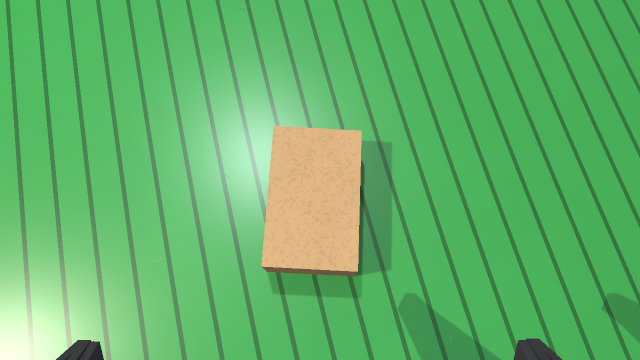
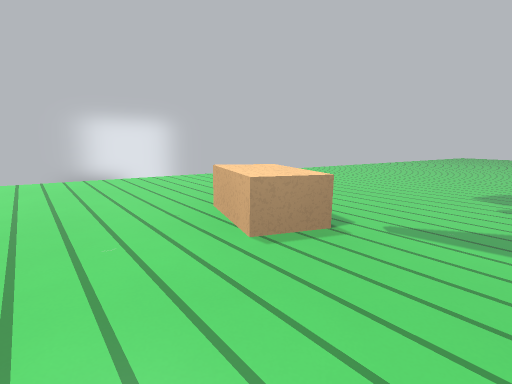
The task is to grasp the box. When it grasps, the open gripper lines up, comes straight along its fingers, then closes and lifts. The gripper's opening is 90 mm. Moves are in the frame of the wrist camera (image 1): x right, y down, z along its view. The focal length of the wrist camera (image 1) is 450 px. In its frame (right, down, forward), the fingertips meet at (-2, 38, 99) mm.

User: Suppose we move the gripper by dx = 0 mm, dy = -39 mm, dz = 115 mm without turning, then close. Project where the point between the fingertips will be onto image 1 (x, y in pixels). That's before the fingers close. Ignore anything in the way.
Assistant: (315, 178)

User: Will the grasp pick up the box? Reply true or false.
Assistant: false

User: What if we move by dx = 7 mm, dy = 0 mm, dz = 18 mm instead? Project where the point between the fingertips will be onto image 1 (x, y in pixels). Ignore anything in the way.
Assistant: (338, 327)

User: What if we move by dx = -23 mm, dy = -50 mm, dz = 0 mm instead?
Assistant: (205, 126)

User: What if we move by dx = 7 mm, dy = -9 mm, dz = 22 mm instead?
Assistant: (338, 288)
